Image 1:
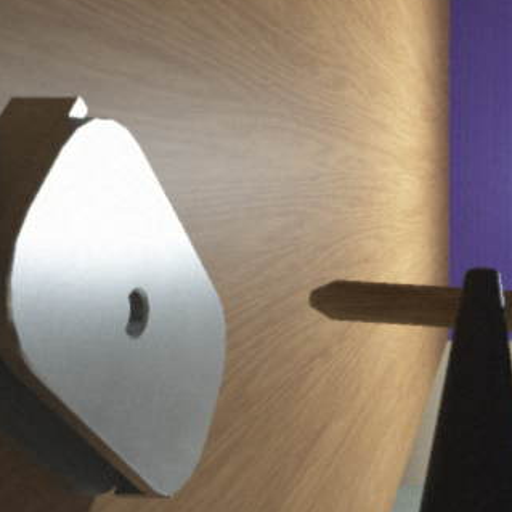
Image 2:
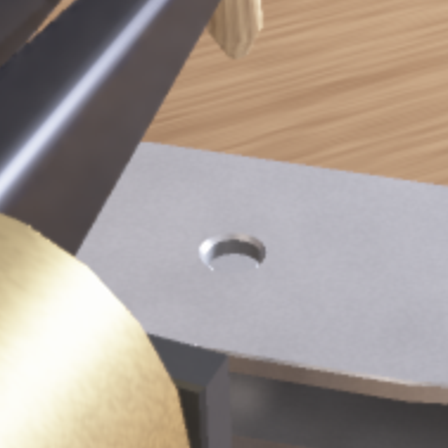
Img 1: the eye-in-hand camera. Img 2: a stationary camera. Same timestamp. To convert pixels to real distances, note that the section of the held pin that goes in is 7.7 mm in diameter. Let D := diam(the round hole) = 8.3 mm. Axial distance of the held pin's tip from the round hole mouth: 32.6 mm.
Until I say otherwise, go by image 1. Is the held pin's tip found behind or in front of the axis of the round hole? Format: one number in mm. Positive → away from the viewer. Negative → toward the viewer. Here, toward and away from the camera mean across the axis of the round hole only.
2.1
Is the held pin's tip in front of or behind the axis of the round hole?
Behind
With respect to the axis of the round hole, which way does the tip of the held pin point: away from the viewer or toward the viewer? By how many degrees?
Away, 4.4 degrees
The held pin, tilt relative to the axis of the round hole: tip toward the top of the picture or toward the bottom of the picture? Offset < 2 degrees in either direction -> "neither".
Up
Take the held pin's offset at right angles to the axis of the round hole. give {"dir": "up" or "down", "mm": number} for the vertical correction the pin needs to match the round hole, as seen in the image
{"dir": "down", "mm": 2.8}
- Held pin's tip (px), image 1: (311, 298)
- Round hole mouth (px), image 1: (136, 313)
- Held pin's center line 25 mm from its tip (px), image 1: (439, 306)
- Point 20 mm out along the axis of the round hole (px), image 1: (242, 313)
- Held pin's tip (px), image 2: (237, 52)
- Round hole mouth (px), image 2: (232, 252)
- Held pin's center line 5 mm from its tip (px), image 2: (234, 23)
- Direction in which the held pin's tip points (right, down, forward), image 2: [0.07, 0.73, 0.68]
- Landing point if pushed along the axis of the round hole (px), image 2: (241, 239)
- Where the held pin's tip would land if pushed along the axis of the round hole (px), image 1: (143, 298)
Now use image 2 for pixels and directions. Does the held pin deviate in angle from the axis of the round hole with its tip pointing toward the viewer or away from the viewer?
Away
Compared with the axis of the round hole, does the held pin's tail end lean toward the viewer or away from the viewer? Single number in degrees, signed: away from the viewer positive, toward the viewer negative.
-4.5
